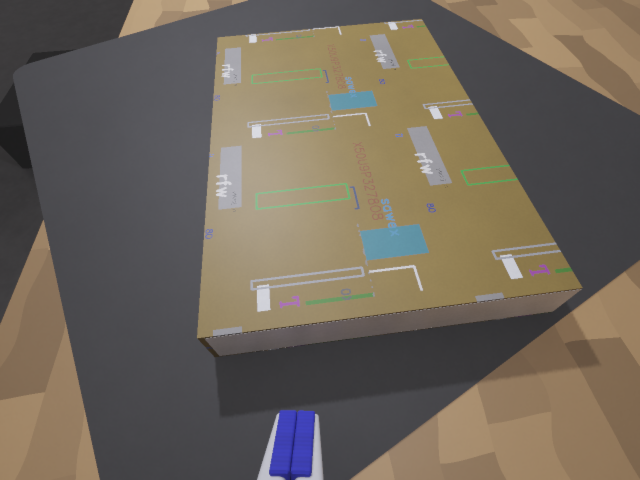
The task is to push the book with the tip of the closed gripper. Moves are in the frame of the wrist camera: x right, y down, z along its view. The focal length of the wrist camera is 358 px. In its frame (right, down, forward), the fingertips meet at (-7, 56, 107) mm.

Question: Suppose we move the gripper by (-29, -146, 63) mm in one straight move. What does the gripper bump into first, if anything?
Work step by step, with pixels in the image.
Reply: Path of the gripper's tip: (298, 427) to (245, 48)
Height above the table: 16 mm to 46 mm
After 30 mm, a finger hits the book at (265, 328).
Answer: The book

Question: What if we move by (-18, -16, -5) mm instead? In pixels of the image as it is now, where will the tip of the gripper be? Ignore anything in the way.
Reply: (233, 380)
